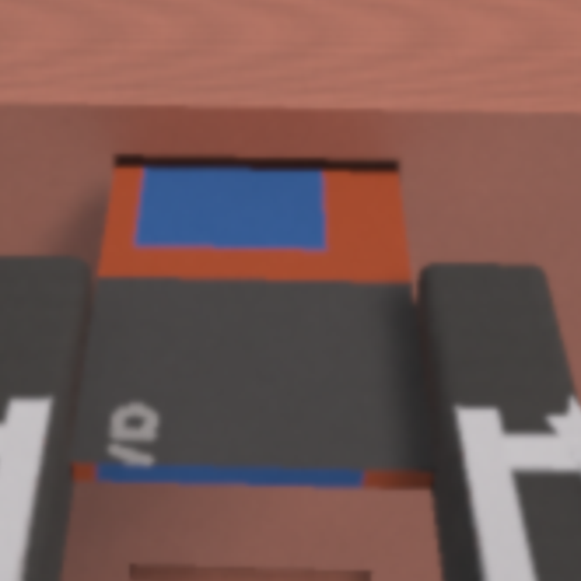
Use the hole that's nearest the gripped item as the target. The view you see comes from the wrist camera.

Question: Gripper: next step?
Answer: It's lined up and straight, so slide it straight in.
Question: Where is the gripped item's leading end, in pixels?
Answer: [255, 179]
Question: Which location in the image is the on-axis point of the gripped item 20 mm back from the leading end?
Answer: [253, 346]
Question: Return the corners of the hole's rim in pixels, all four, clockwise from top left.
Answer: [111, 154], [401, 159], [399, 186], [113, 180]
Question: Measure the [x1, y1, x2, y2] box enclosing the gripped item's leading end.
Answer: [114, 166, 398, 191]
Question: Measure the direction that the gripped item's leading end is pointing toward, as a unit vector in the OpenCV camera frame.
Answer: [0.04, -0.47, 0.88]
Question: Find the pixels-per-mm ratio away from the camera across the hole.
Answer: 9.4
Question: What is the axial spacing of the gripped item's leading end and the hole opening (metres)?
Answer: 0.0013
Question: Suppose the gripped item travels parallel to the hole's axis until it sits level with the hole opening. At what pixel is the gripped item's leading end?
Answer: [256, 169]
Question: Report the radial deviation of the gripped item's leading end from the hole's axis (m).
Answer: 0.0000
